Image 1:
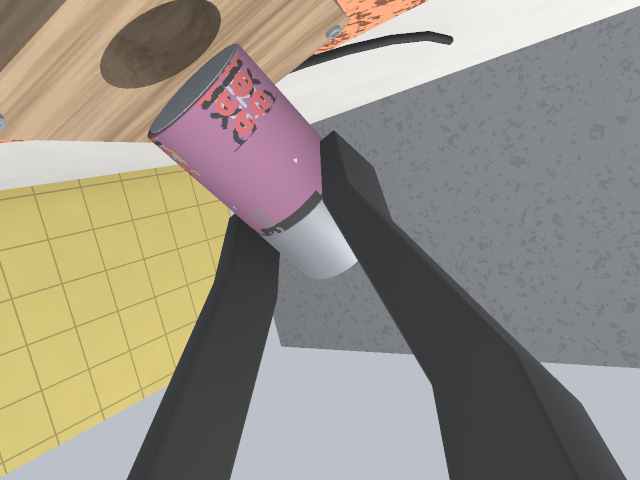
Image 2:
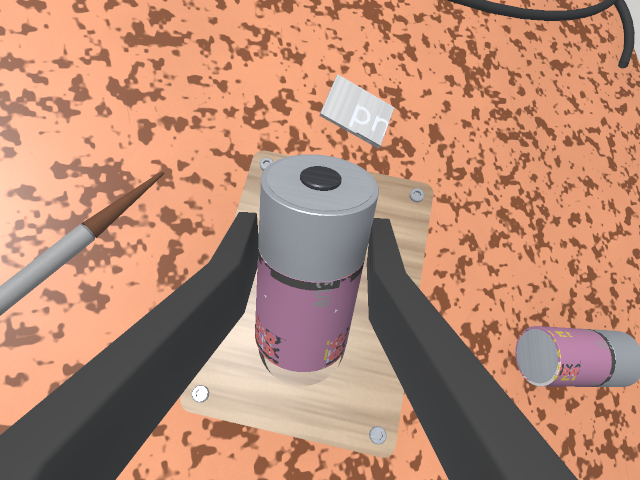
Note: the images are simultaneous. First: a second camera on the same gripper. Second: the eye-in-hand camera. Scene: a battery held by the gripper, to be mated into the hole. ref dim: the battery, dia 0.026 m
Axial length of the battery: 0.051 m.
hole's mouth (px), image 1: (163, 47)
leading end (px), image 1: (190, 89)
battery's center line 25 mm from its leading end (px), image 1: (274, 171)
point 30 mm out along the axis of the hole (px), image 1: (244, 173)
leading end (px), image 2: (301, 335)
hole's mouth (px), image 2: (301, 340)
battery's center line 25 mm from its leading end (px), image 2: (309, 267)
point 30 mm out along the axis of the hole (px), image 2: (300, 322)
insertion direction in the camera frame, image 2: [-0.02, 0.34, 0.94]
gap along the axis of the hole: 10.0 mm
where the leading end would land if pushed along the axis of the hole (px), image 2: (301, 340)
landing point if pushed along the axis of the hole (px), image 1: (163, 47)
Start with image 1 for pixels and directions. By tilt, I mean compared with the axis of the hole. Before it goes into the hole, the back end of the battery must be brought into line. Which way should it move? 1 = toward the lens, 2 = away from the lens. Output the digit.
1
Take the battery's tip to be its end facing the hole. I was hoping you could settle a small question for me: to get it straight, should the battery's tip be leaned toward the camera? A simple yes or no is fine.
No
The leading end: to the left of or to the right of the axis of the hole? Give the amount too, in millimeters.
0.1 mm right
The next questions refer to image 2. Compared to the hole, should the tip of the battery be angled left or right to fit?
Right.
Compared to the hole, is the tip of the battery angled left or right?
Left.
